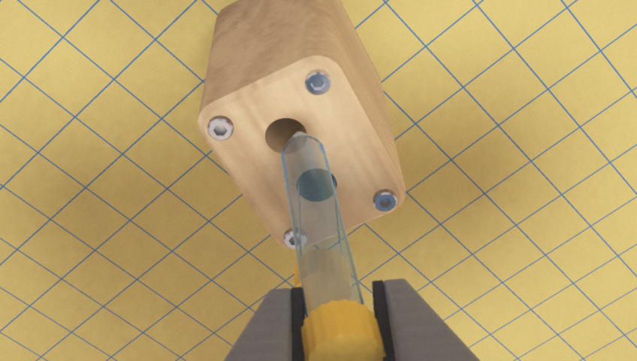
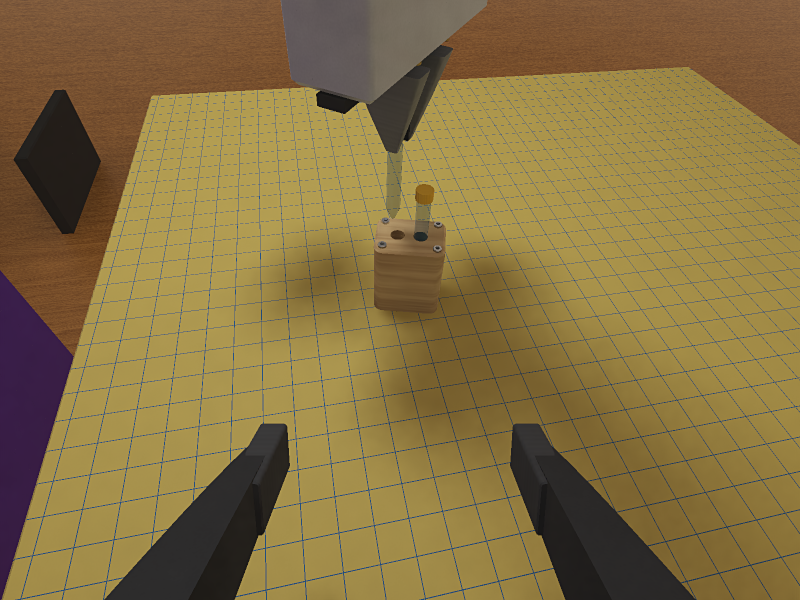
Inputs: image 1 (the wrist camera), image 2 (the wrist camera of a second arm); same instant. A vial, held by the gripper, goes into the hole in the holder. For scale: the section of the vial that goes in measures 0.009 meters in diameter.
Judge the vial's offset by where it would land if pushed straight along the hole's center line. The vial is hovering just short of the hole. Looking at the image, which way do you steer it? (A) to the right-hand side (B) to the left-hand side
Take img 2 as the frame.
A
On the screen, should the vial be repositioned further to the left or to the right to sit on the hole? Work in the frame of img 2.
It should be repositioned further to the right.
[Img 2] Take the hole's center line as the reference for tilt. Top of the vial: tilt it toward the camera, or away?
Toward
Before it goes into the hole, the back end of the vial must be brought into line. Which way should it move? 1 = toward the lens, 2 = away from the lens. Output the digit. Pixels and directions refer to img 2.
1
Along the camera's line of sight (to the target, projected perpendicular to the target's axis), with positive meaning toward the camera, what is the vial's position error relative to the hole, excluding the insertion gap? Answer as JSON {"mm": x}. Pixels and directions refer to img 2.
{"mm": -5.4}
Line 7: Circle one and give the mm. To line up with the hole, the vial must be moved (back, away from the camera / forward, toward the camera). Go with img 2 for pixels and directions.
Forward, toward the camera, 5.4 mm
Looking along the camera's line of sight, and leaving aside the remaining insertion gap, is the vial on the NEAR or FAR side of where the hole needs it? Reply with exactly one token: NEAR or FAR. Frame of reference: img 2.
FAR
